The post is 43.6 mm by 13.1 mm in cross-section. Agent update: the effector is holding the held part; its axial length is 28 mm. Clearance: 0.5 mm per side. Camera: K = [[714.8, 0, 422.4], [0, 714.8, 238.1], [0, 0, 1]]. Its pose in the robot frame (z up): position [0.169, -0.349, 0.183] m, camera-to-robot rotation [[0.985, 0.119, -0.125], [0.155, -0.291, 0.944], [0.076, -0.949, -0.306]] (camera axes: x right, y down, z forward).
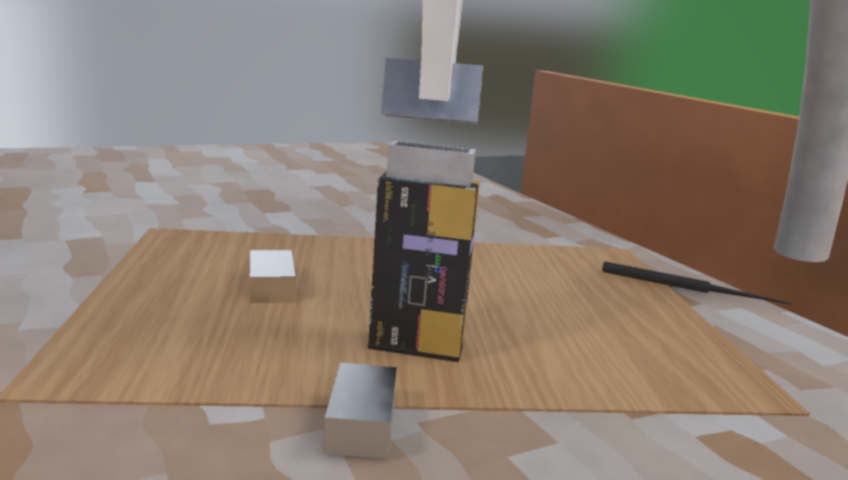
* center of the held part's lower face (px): (430, 119)
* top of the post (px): (432, 147)
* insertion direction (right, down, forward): [-0.08, 0.95, 0.31]
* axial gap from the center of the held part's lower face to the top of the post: 14 mm
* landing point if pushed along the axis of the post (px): (427, 146)
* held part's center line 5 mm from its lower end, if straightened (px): (430, 109)

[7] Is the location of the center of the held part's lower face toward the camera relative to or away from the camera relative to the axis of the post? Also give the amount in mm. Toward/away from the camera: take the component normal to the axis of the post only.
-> Hard to tell from this view: probably between 7 mm toward and 5 mm away. I'd look again from closer, or from another side.

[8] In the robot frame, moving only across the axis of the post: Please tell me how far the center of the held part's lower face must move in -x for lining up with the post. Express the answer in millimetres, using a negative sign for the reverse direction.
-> -2

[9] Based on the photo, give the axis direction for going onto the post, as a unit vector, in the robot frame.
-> [0.00, 0.00, -1.00]

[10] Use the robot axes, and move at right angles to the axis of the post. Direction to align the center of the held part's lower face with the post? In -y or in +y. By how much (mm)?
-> Hard to tell from this view: probably between 3 mm -y and 7 mm +y. A closer look or another angle would help.

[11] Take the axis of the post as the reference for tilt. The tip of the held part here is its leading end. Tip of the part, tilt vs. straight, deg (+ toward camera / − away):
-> 12°

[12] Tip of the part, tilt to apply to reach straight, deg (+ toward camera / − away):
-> -12°

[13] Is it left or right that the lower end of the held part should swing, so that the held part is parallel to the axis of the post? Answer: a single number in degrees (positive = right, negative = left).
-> 1

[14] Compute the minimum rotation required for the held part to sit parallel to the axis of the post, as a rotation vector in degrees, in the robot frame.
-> [12, 1, 0]

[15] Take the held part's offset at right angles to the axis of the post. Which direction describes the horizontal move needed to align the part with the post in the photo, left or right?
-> Right

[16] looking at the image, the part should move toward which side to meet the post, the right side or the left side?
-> the right side

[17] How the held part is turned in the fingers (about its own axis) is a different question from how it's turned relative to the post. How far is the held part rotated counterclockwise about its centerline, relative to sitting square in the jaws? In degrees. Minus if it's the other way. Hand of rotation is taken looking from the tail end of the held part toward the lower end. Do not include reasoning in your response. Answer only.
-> 0

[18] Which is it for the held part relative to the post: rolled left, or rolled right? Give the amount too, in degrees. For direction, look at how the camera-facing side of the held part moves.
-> right, 4 deg
